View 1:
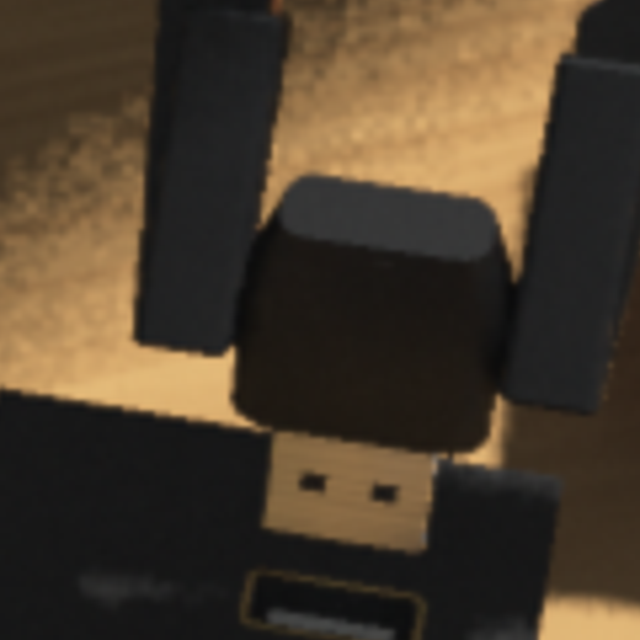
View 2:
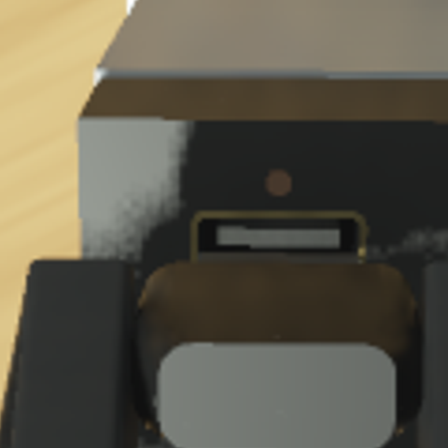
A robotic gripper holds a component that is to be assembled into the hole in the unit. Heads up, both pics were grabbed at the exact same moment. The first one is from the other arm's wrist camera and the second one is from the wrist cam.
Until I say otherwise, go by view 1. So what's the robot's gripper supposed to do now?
It's lined up and straight, so guide it straight in.

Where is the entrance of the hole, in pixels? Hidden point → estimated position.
[332, 610]

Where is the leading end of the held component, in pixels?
[345, 521]

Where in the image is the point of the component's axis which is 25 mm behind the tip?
[380, 268]

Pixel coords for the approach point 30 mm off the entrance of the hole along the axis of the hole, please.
[374, 318]

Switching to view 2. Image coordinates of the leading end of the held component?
[278, 282]

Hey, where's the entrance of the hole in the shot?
[278, 250]

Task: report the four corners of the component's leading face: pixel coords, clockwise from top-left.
[197, 251], [358, 252], [357, 312], [198, 311]

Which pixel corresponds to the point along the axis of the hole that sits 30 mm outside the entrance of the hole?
[277, 354]

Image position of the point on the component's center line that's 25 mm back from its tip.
[277, 377]

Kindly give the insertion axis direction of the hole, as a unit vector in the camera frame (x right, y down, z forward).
[0.01, -0.33, 0.94]

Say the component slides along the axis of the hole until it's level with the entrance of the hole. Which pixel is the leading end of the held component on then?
[278, 253]

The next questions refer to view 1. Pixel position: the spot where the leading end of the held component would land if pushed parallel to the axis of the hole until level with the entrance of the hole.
[333, 608]
